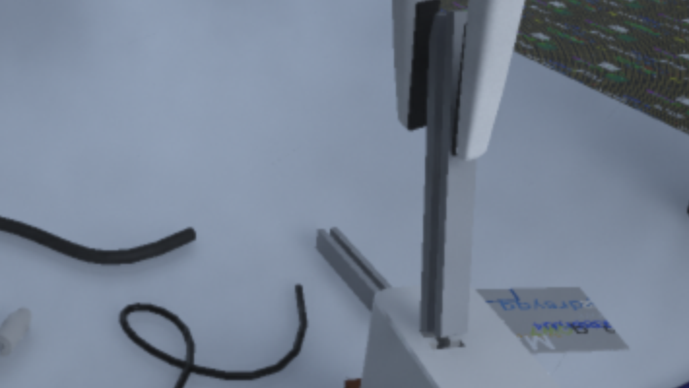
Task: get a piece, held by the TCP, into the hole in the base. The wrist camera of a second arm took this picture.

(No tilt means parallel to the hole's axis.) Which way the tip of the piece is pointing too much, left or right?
It points too much to the right.

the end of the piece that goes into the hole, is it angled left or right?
right

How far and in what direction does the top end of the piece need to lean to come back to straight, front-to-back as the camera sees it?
17° toward the camera

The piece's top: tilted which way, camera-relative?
Away from the camera.

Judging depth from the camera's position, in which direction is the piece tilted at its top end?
Away from the camera's position
